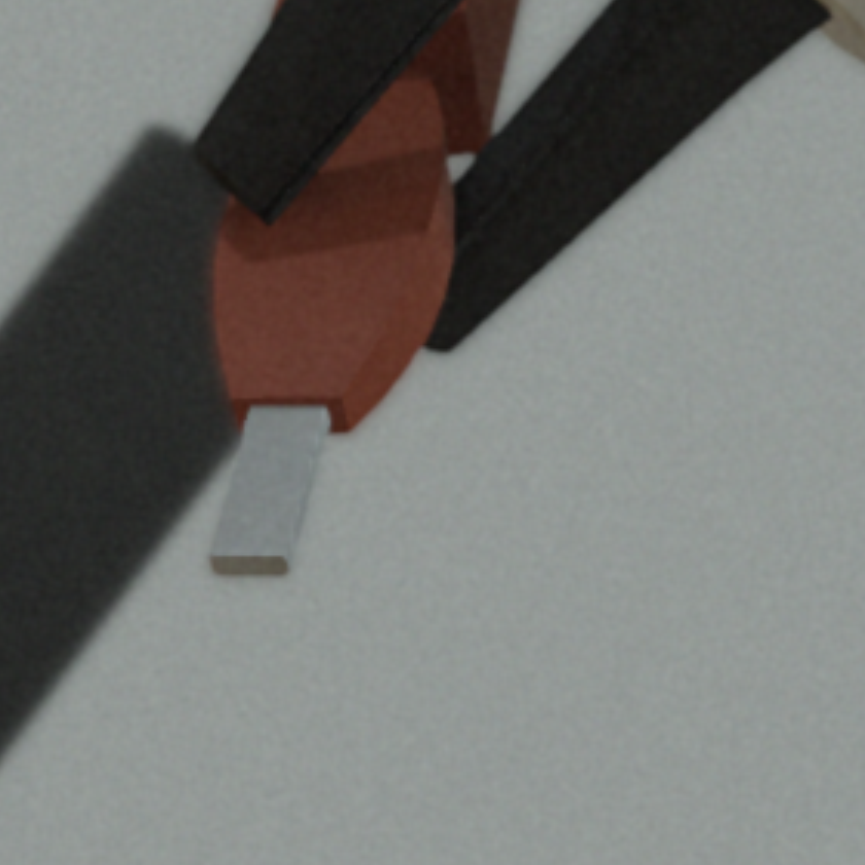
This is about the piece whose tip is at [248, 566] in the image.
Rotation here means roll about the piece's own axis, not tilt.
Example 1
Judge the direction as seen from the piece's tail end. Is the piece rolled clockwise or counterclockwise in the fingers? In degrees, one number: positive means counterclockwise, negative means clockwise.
31.5
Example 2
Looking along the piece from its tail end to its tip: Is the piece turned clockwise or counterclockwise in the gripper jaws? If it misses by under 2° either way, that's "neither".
counterclockwise
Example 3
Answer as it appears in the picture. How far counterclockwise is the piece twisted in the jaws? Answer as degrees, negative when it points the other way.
-31.5
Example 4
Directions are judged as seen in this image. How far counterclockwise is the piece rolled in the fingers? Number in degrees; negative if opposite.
-31.5
